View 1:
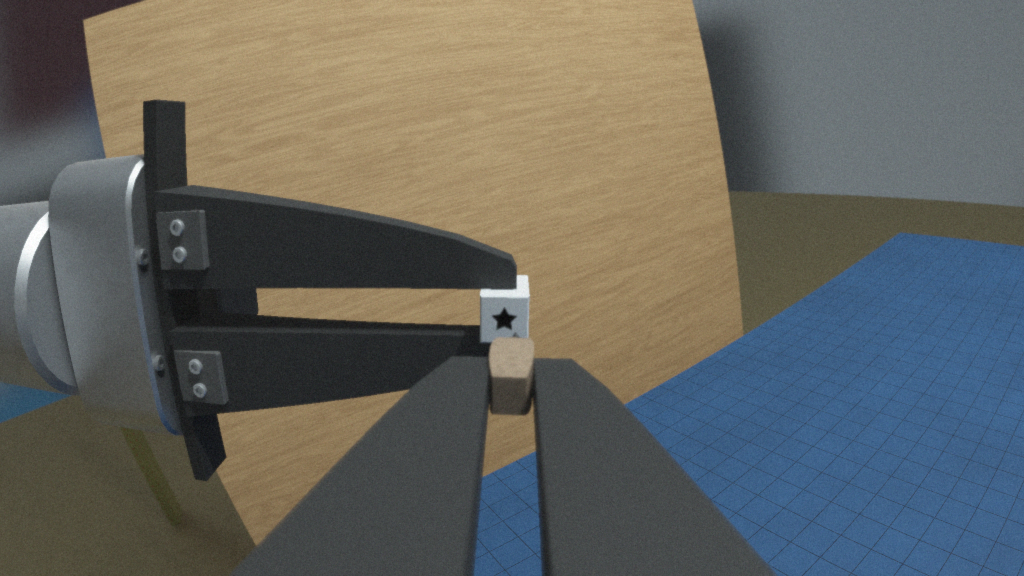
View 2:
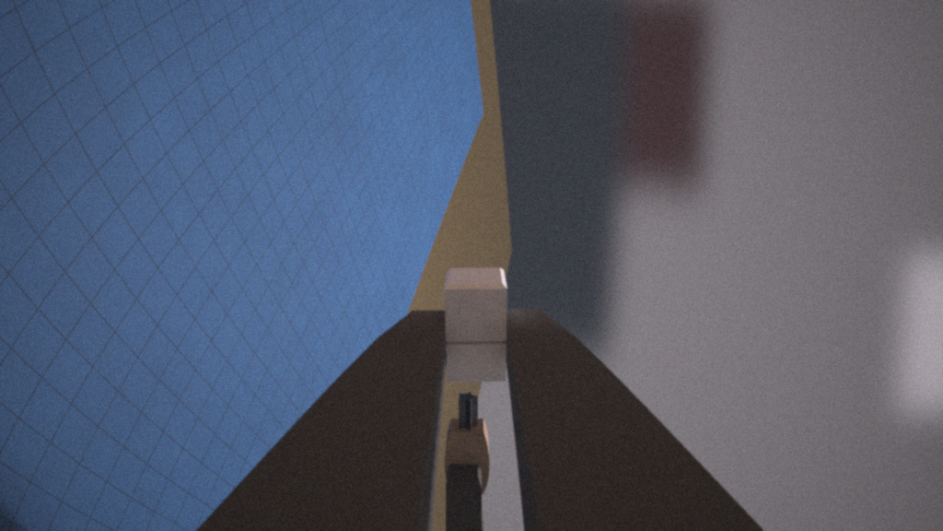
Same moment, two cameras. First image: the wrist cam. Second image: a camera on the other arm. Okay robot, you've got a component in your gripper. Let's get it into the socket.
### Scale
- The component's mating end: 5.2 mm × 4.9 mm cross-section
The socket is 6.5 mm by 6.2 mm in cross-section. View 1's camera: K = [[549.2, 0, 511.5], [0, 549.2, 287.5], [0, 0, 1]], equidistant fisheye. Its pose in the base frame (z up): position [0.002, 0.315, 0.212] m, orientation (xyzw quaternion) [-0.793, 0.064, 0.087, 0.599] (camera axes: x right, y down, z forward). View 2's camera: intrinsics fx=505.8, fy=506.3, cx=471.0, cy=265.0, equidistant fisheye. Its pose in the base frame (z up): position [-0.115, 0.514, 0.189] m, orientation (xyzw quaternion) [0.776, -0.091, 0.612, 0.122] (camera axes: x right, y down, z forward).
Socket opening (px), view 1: (504, 319)
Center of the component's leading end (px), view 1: (515, 341)
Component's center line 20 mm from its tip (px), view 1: (511, 374)
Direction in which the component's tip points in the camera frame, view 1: [0.05, -0.27, 0.96]
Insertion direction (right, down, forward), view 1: [0.01, -0.25, 0.97]
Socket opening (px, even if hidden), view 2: (476, 369)
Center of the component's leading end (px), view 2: (467, 396)
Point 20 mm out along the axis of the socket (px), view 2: (476, 435)
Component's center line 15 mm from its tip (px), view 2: (467, 443)
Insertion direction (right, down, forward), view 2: [-0.01, -0.96, -0.30]
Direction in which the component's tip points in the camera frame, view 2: [0.00, -0.97, -0.26]
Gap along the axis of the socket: 10 mm
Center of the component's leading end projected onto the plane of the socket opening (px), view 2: (466, 363)
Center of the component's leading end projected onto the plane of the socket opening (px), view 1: (515, 328)
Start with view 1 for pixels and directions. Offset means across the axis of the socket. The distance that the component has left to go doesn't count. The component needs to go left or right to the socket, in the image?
Left
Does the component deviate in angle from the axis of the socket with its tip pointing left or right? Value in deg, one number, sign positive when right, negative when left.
2
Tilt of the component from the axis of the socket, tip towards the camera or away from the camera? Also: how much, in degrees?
1° towards
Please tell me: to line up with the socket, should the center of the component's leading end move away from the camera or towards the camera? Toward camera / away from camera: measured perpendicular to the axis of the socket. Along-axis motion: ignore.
Towards
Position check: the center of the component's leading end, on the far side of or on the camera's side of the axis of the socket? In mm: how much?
2 mm to the far side
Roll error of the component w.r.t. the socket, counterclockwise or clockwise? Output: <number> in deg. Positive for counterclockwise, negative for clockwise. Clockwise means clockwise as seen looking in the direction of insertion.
0
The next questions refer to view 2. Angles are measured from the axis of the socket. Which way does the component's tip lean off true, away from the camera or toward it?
Away
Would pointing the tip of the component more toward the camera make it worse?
No
